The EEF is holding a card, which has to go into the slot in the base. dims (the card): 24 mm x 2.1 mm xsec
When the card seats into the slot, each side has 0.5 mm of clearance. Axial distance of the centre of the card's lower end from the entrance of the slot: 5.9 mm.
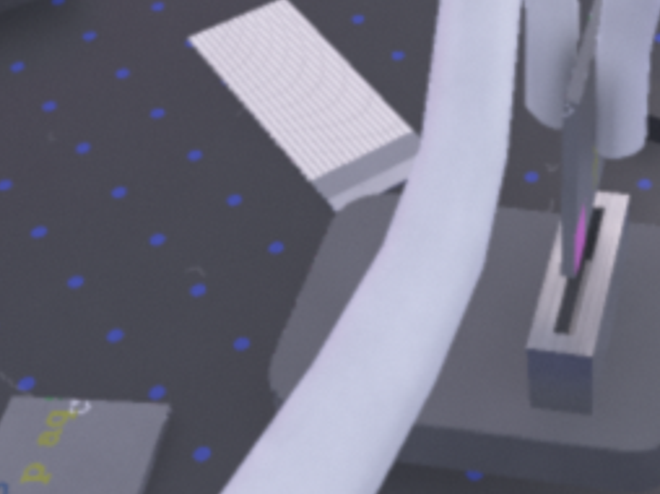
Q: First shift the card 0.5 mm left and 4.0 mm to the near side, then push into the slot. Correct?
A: Not yet. Swing the card's back end 4° to the near side, pivoting on its lower end. Then make that move, and guide it straight in.
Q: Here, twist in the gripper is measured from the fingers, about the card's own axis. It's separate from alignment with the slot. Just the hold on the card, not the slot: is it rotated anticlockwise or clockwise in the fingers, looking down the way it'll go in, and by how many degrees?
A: Anticlockwise, 29°
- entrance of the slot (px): (580, 267)
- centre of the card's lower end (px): (582, 220)
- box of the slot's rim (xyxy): [552, 205, 605, 335]
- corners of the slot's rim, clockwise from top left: (585, 205), (605, 207), (574, 335), (552, 333)
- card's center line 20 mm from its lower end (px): (585, 115)
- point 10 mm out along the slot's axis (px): (579, 221)
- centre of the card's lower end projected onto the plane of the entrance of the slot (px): (583, 246)
